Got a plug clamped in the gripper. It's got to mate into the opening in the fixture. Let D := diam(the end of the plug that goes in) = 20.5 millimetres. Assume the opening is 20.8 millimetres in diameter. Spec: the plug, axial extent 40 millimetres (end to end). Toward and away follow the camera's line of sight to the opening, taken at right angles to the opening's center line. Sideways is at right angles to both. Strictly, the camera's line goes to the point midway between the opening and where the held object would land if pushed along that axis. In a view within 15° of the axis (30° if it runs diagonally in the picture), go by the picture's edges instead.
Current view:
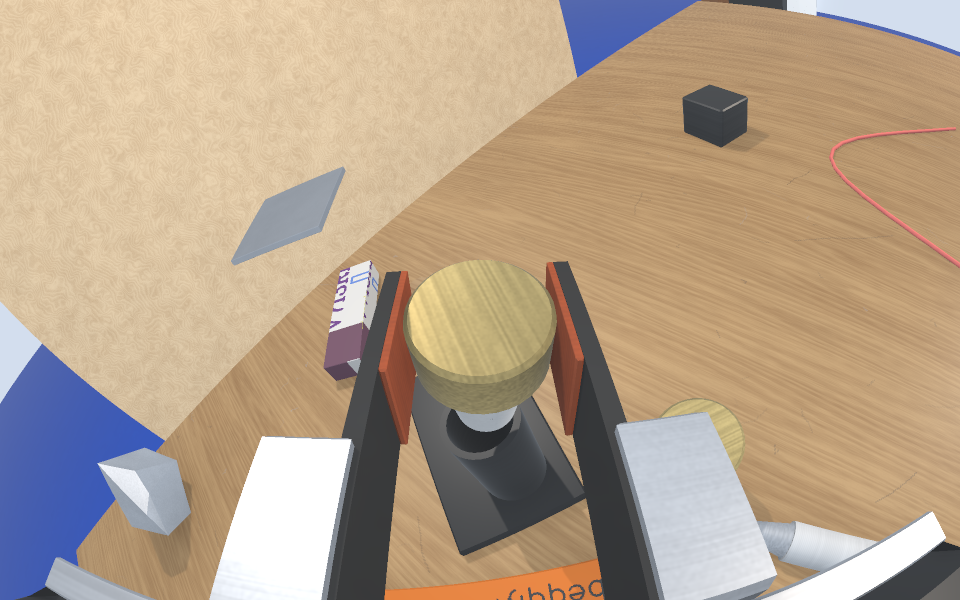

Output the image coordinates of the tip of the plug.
[486, 404]
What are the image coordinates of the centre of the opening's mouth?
[479, 420]
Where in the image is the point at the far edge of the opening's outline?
[464, 396]
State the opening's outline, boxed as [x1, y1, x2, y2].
[446, 390, 513, 452]
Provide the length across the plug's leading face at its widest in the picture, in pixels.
60 px
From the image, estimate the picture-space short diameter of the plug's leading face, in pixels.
53 px
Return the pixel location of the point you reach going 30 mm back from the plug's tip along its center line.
[481, 341]
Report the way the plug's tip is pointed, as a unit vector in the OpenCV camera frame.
[0.04, 0.63, 0.78]
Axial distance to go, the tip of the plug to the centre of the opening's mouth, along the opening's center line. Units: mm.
14 mm
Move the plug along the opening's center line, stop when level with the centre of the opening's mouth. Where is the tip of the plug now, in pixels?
[500, 427]
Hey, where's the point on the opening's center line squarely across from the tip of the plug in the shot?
[463, 397]
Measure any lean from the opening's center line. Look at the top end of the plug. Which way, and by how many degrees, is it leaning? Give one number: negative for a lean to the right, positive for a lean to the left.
-10.7°
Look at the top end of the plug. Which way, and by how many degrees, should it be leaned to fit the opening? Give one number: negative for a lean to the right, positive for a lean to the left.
+10.7°
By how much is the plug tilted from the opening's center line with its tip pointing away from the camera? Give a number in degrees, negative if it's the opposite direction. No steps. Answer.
10.9
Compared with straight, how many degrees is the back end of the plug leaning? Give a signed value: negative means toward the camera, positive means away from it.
-10.9°
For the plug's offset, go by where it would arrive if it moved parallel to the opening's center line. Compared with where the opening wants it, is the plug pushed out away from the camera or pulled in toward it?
Pulled in
